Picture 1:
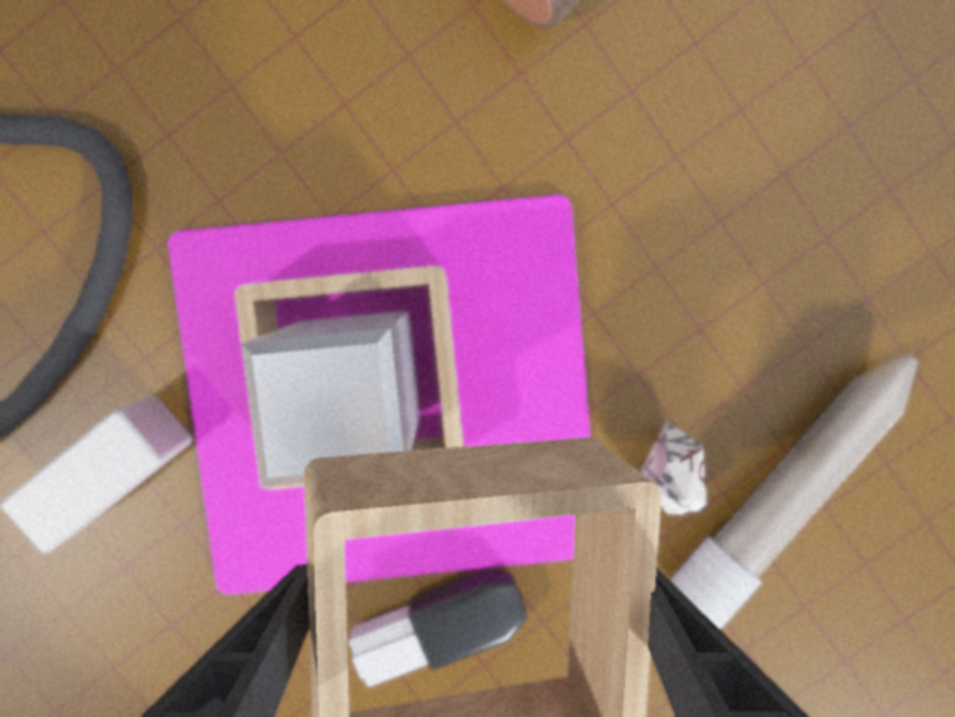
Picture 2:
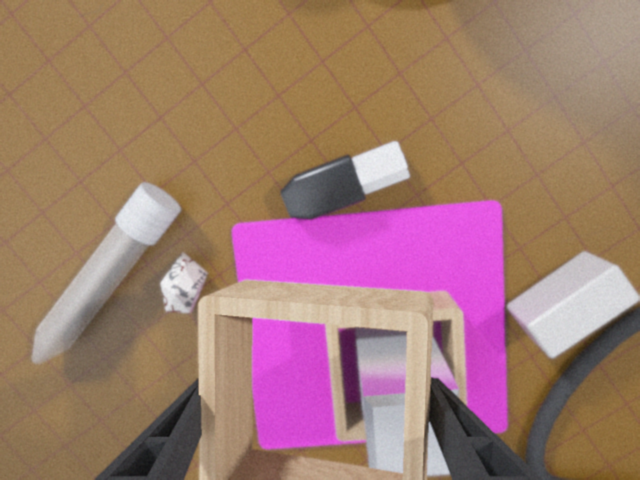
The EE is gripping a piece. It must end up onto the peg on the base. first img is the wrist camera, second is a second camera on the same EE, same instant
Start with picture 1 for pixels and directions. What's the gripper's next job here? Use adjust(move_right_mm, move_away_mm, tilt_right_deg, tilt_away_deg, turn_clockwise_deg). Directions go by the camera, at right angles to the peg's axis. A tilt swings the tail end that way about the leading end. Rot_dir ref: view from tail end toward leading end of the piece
adjust(-26.8, -15.7, -15, -2, -5)
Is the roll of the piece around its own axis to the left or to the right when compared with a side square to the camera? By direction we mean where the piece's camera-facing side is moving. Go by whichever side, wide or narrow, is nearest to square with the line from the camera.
right
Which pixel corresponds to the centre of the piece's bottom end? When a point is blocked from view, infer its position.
[457, 585]
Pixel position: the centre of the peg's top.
[322, 411]
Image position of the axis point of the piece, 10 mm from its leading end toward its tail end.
[476, 622]
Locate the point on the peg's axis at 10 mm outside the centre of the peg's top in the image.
[310, 424]
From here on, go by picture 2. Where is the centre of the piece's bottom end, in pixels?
[329, 382]
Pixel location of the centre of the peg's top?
[415, 440]
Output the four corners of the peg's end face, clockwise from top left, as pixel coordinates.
[372, 407], [453, 401], [456, 473], [378, 478]
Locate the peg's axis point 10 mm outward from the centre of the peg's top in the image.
[422, 466]
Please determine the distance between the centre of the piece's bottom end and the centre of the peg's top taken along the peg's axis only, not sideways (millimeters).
14.3
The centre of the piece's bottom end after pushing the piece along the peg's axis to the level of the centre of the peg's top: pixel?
[330, 353]
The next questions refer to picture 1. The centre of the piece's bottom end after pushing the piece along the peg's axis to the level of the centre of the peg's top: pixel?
[457, 548]
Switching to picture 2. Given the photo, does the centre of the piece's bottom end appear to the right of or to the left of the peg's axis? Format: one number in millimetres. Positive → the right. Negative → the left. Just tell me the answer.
-17.3
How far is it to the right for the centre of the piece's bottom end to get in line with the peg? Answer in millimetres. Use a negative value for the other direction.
17.3
